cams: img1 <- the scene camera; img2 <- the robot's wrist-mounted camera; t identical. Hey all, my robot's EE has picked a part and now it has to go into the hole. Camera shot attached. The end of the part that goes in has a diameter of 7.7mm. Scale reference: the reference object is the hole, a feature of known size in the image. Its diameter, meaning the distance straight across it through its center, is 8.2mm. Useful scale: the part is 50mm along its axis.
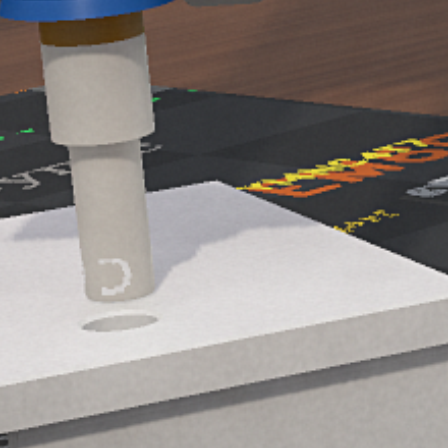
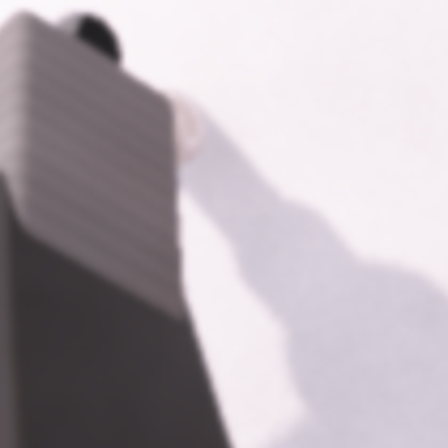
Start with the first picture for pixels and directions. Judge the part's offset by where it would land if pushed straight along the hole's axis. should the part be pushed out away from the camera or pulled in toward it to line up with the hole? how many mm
pulled in toward the camera, 11.5 mm
